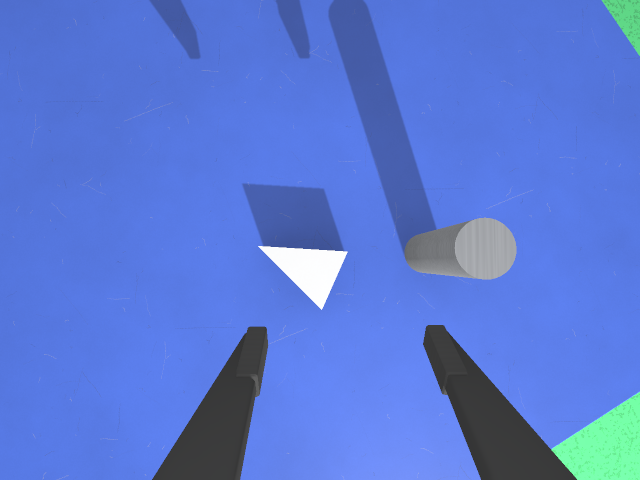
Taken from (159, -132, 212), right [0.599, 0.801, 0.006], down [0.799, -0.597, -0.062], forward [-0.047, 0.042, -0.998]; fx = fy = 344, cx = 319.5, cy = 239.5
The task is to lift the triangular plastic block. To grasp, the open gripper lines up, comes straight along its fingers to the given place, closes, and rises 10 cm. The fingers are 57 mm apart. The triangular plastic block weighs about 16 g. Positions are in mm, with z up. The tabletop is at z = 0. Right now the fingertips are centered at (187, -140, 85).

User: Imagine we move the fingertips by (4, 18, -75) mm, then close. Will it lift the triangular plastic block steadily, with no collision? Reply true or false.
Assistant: false

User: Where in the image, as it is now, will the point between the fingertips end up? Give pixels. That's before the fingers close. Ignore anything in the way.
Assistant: (363, 295)

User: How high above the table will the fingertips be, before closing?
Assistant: 11 mm

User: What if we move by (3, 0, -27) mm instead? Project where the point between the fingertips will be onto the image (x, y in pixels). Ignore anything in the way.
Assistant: (345, 328)

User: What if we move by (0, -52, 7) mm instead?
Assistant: (225, 433)
